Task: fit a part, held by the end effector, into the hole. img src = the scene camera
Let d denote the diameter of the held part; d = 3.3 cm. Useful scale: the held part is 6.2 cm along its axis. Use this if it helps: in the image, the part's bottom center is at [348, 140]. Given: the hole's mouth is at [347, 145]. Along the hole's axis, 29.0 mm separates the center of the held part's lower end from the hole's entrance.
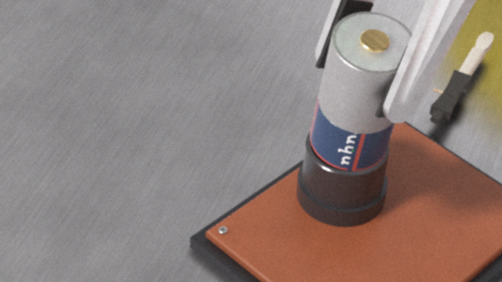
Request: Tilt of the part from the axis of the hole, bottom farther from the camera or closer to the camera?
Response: farther

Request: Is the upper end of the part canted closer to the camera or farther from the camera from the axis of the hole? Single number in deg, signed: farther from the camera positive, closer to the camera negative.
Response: -8

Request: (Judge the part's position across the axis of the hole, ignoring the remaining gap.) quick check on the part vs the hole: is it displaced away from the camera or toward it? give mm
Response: toward the camera, 27.8 mm

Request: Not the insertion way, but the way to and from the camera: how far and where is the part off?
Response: 27.8 mm too close to the camera

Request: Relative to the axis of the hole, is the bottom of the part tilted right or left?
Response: left

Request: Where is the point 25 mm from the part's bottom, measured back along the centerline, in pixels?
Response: [358, 102]

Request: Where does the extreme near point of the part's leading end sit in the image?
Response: [343, 170]

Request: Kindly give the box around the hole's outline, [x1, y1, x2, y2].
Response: [310, 120, 384, 171]

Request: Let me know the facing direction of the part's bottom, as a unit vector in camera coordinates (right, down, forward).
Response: [-0.10, 0.65, 0.75]

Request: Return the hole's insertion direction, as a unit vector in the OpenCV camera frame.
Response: [-0.04, 0.76, 0.65]

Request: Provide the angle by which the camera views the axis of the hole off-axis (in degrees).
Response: 47

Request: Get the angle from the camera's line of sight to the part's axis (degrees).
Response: 40

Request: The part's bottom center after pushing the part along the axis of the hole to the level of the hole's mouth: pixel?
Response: [341, 188]
